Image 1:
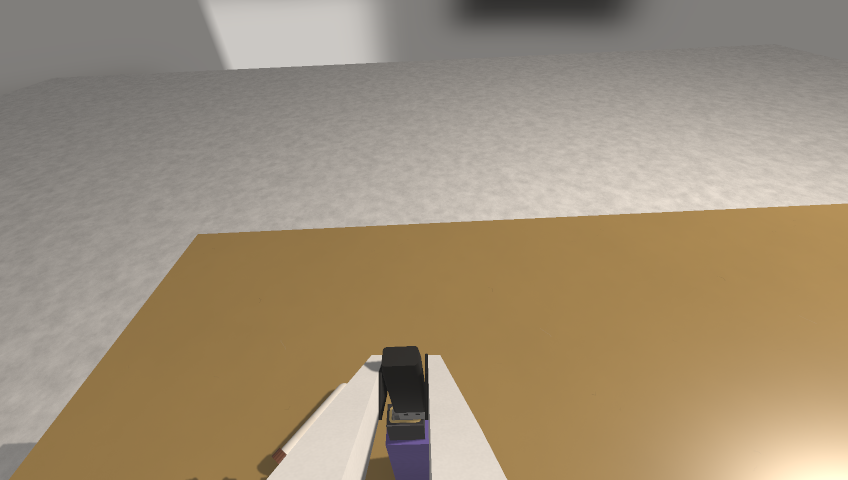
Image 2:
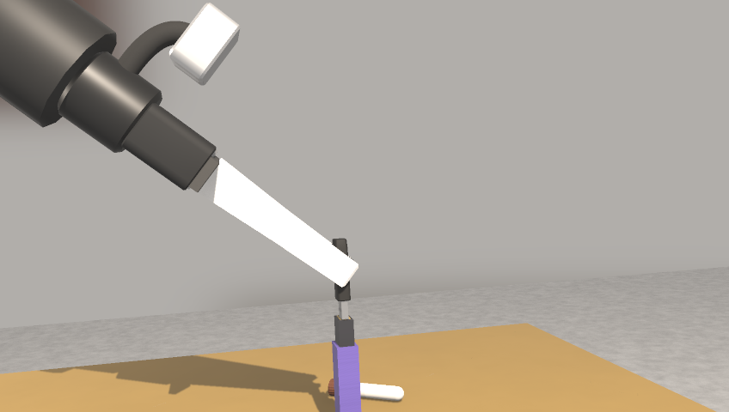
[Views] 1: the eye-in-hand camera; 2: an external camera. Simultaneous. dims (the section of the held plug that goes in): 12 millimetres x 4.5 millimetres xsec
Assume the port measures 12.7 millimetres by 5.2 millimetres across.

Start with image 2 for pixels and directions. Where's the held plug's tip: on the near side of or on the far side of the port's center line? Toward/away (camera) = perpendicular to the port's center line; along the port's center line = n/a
Near side

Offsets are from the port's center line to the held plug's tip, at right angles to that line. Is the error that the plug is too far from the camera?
No

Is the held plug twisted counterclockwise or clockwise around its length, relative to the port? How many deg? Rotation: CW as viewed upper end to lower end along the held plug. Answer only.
1° clockwise

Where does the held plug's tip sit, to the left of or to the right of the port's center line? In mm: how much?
0.2 mm right

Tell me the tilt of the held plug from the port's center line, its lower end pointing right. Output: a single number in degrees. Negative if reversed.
1

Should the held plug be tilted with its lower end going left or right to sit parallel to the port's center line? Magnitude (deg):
1° left
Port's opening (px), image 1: (405,414)
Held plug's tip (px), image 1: (413,414)
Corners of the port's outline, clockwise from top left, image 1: (392,408), (418,408), (418,419), (391,420)
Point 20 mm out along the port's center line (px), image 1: (402,394)
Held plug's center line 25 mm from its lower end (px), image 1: (407,389)
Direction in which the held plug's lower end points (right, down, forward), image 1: [0.07, 0.77, 0.64]
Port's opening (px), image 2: (343,317)
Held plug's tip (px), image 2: (344,317)
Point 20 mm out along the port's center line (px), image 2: (342,287)
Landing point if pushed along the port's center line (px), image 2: (344,318)
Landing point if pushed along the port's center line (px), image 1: (413,414)
